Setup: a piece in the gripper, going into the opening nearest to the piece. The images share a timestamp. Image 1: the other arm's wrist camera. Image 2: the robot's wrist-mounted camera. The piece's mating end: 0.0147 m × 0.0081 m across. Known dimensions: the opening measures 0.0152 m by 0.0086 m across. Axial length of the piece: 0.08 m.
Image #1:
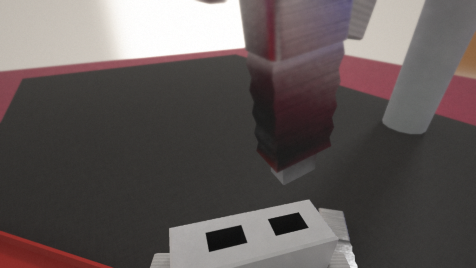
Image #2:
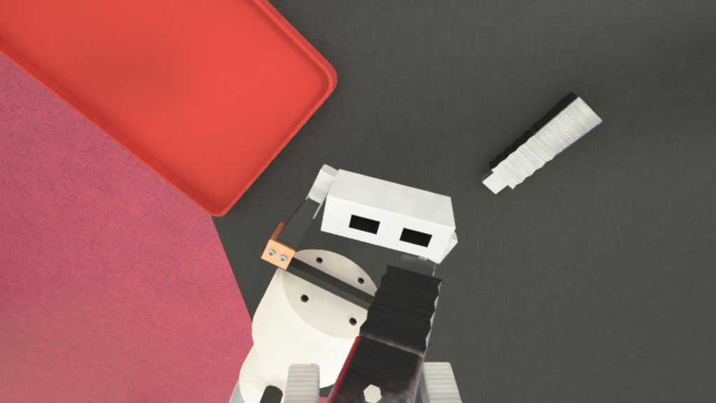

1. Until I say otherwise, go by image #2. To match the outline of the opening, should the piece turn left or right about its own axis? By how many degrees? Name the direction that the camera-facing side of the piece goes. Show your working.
Across its tip, its midline runs from [402, 260] to [433, 268]
Matched to the opening, that would run from [403, 258] to [433, 270]
So it's rolled about 10° left
=> 10° right

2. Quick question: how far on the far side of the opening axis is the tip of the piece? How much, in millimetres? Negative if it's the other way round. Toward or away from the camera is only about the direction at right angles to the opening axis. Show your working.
Image #2: tip at [418, 264], opening at [415, 237]
Image #1: tip at [292, 171], opening at [287, 223]
Let g be the gap along the axis, d the offset away from image #2's camera, and s the offset to the right in image #2
s ≈ 1.2 mm
In image #2 it looks 12.0 mm out along the axis: 0.59 g + 0.8 d = 12.0
In image #1 it looks 19.0 mm out along the axis: 0.66 g - 0.46 d + 0.6 s = 19.0
Solving: g = 25.2 mm, d = -3.6 mm
=> -3.6

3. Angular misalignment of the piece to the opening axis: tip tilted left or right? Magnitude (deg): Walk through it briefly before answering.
Tip at [418, 264]
50 mm back along its center line: [385, 365]
If it were straight, that would be at [418, 369]
The difference has a component of 32.9 px left
At about 3.13 px/mm, that's 32.9 / 3.13 = 10.5 mm
Its tail end leans asin(10.5 / 50) = 12° that way, so its tip points right
=> 12° right

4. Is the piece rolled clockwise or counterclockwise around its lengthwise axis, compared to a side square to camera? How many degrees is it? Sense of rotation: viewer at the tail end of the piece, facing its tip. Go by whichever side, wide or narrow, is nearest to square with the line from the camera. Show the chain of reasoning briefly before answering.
Across its tip, its midline runs from [402, 260] to [433, 268]
Square to the camera, that would run from [403, 259] to [433, 270]
So it's rolled about 7° counterclockwise
=> 7° counterclockwise

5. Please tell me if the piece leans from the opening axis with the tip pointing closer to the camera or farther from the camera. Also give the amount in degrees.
1° closer
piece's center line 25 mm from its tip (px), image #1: [293, 117]
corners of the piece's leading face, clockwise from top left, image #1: [272, 172], [300, 158], [313, 169], [283, 185]
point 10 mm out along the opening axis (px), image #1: [291, 206]
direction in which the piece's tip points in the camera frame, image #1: [0.14, 0.79, 0.59]
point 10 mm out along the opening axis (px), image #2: [415, 249]
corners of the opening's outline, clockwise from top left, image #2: [403, 227], [432, 234], [427, 247], [399, 240]
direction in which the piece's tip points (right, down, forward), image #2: [0.35, -0.51, 0.79]
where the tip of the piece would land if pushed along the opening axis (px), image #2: [418, 231]
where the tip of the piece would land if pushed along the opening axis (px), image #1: [284, 216]
